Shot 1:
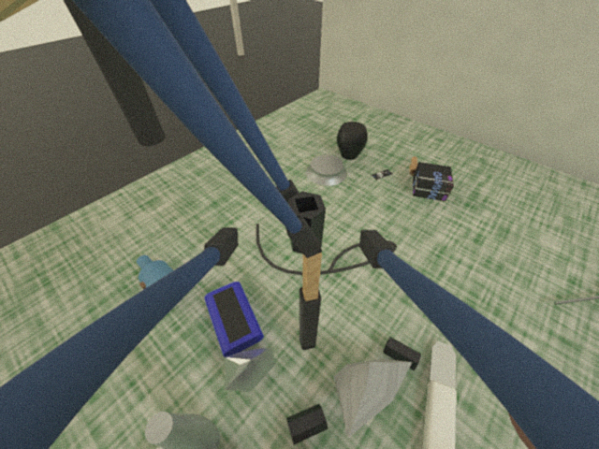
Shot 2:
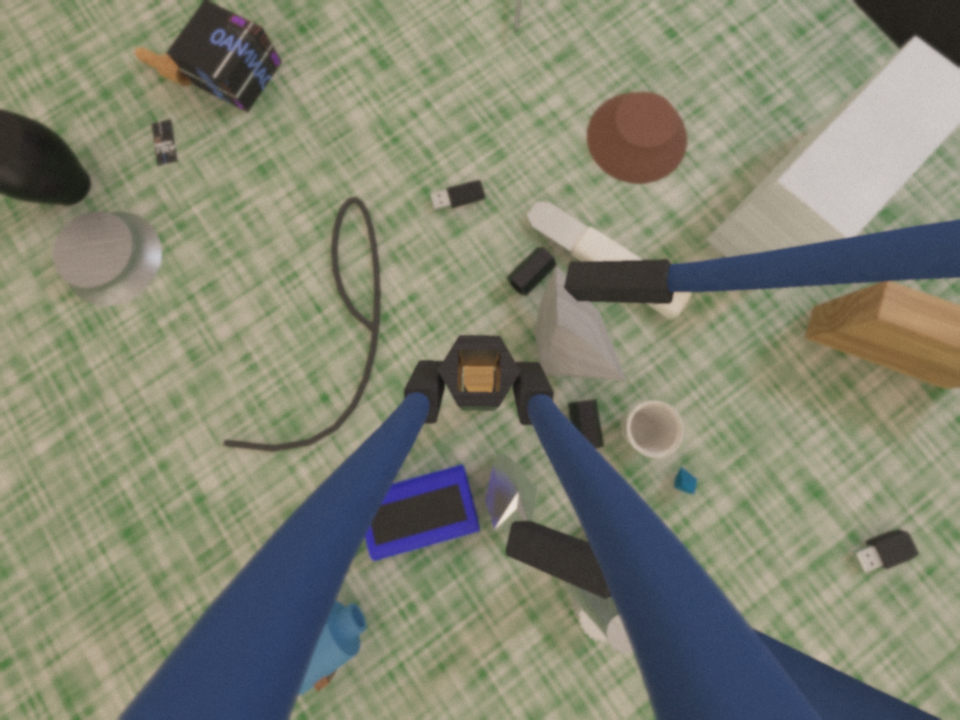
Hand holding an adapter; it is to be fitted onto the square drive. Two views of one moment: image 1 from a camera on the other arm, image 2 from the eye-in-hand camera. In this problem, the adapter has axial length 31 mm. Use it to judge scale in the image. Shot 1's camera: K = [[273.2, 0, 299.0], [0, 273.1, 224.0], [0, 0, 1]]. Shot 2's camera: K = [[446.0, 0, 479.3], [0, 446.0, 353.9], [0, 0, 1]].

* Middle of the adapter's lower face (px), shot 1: (305, 242)
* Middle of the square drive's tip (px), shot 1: (312, 250)
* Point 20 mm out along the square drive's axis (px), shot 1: (313, 229)
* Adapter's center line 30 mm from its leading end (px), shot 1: (306, 205)
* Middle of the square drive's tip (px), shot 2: (478, 371)
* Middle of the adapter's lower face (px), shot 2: (478, 382)
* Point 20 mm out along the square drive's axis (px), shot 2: (477, 363)
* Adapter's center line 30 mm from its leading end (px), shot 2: (479, 370)
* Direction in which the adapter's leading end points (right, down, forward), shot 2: [0.00, 0.16, 0.99]
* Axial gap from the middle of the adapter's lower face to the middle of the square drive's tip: 9.6 mm
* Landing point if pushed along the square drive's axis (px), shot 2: (479, 385)
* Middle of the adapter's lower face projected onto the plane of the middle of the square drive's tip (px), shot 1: (305, 252)
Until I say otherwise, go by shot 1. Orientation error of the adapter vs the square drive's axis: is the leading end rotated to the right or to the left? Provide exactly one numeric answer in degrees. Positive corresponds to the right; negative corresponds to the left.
-1
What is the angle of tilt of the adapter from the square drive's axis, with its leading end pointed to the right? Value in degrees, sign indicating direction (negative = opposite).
-1
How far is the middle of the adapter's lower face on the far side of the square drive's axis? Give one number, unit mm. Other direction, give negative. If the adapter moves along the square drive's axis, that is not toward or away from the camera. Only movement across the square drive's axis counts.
-1.4
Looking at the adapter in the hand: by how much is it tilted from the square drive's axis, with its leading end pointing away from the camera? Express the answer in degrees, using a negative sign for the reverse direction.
1
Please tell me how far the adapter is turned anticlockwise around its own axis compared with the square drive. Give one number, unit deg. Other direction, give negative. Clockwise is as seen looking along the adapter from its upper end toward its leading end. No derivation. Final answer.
-1
